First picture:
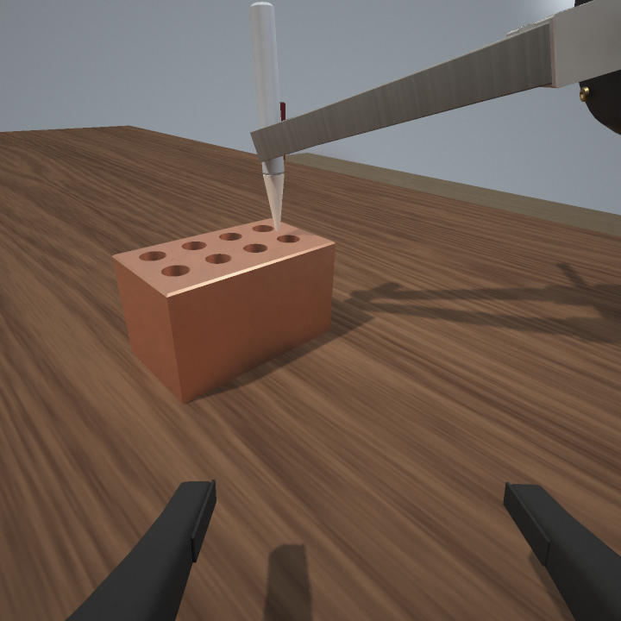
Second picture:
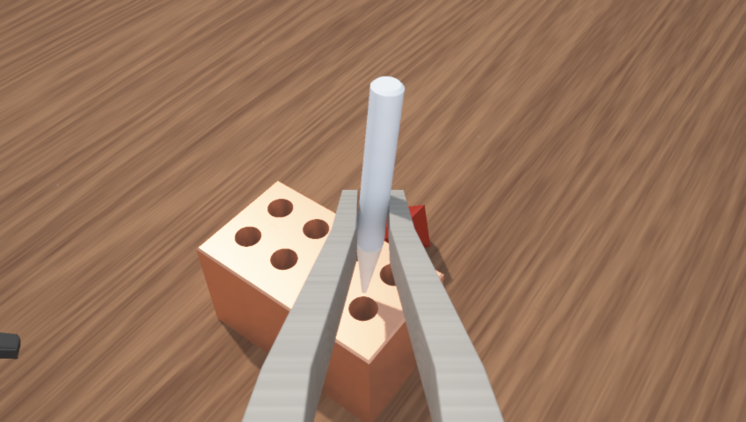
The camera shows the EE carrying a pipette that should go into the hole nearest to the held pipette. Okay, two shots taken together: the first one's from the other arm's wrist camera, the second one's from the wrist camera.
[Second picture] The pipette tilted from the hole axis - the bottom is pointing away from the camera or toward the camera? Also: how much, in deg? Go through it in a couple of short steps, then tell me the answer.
If it were straight, the pipette would be seen about 36° from end-on
It's seen about 41° from end-on
Its rear end leans 41 - 36 = 5° away from the camera, so its bottom points toward the camera
=> Toward, 5 degrees
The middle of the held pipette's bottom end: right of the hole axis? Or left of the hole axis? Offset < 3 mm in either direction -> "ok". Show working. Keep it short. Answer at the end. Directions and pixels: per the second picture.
Bottom at (364, 291), hole at (363, 308)
Gap along the axis ≈ 3.1 mm
Pushed straight in, it lands at (364, 296)
Its miss has a component of 1.2 px right
Scale that way ≈ 2.98 px/mm
Offset = 1.2 / 2.98 = 0.4 mm
=> ok
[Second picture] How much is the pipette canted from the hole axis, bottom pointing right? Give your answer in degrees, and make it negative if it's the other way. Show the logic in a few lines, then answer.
Bottom at (364, 291)
50 mm back along its center line: (377, 176)
If it were straight, that would be at (362, 186)
The difference has a component of 15.2 px right
At about 3.55 px/mm, that's 15.2 / 3.55 = 4.3 mm
Its rear end leans asin(4.3 / 50) = 5° that way, so its bottom points left
=> -5
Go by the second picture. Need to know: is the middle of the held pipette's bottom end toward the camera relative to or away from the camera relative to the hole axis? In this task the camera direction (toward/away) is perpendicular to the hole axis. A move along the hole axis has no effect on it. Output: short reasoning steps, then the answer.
The second picture: bottom at (364, 291), hole at (363, 308)
The first picture: bottom at (277, 230), hole at (288, 238)
Let g be the gap along the axis, d the offset away from the second picture's camera, and s the offset to the right in the second picture
s ≈ 0.4 mm
In the second picture it looks 5.7 mm out along the axis: 0.56 g + 0.83 d = 5.7
In the first picture it looks 3.3 mm out along the axis: 0.94 g + 0.06 d + 0.33 s = 3.3
Solving: g = 3.1 mm, d = 4.8 mm
=> Away
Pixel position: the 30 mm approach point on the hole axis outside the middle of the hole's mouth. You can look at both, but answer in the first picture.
(288, 166)
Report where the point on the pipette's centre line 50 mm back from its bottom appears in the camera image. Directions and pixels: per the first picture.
(268, 101)
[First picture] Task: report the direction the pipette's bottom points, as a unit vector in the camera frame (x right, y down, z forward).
[0.04, 0.91, 0.40]
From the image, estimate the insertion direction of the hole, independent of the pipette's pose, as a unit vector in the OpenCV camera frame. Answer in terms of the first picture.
[-0.03, 0.87, 0.49]
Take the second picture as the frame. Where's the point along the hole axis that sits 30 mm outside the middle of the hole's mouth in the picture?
(362, 251)
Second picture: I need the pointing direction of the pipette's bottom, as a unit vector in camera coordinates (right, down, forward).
[-0.08, 0.74, 0.67]
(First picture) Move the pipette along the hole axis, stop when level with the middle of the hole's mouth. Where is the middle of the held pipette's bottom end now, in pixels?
(277, 237)
